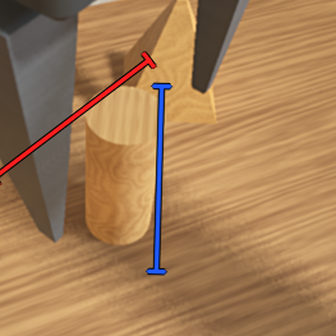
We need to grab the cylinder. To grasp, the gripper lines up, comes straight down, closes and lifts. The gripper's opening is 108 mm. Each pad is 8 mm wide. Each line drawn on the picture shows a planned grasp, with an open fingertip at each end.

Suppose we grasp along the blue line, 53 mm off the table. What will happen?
It slips out as the fingers close.
